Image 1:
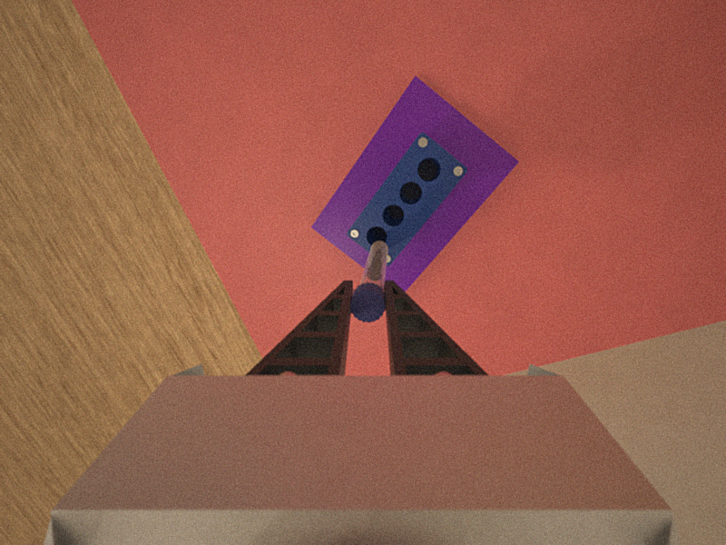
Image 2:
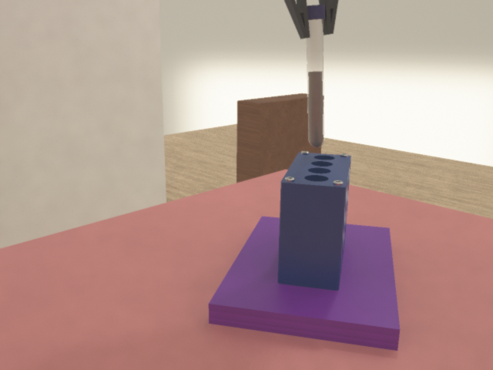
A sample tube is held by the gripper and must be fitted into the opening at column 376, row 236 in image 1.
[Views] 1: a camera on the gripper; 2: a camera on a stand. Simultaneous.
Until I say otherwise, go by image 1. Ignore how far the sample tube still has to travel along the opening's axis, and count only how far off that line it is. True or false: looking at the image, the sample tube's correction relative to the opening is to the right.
False

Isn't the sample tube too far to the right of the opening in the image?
Yes

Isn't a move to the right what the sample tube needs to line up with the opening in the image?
No

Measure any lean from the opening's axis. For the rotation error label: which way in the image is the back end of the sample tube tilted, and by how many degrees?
Right, 4°

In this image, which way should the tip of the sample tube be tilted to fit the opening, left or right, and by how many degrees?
Right, 4 degrees

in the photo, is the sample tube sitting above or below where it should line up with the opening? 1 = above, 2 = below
2
